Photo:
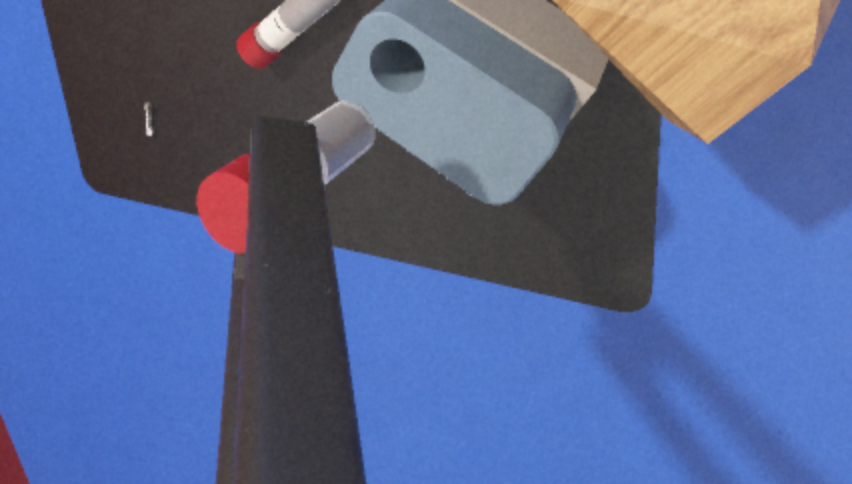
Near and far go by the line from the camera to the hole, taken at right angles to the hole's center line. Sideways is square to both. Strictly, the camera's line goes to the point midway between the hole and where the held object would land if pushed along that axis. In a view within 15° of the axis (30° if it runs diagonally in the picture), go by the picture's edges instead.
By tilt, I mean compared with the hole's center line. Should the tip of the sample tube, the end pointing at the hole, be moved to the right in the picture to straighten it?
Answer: No
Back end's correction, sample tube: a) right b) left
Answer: a
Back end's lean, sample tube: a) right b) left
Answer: b
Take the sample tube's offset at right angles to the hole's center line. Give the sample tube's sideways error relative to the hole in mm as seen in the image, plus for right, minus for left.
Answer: +3 mm
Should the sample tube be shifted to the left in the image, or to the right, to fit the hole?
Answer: It should be shifted to the left.
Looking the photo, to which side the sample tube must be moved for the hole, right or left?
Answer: Left
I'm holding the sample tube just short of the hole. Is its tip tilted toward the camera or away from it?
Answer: Away from the camera.
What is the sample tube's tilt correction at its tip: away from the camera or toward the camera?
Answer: The tip needs 4° toward the camera.
